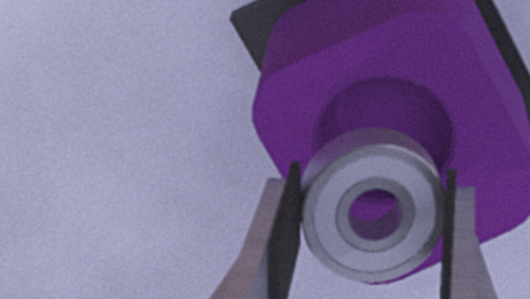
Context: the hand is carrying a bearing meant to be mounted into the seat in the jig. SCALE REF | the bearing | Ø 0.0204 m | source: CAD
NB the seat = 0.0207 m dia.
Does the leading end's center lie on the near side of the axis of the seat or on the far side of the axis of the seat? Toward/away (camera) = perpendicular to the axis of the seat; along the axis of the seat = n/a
Far side
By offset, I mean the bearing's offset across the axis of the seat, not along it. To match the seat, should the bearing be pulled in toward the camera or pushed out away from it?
Pulled in
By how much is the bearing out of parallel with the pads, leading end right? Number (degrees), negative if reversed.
-11
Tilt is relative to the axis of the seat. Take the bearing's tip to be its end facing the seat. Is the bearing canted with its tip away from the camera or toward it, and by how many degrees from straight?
Tip away from the camera, 8°
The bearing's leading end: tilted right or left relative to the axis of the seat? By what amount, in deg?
Left, 7 degrees
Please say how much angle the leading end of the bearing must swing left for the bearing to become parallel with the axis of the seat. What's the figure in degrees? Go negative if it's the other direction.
-7
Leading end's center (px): (370, 194)
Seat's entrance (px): (384, 141)
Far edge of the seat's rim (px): (382, 200)
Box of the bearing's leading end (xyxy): [299, 128, 439, 260]
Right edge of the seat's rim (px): (452, 142)
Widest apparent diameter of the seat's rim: 136 px
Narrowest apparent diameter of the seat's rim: 121 px
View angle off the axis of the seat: 27 degrees
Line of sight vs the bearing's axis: 23 degrees
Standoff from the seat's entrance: 12 mm
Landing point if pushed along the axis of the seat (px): (371, 156)
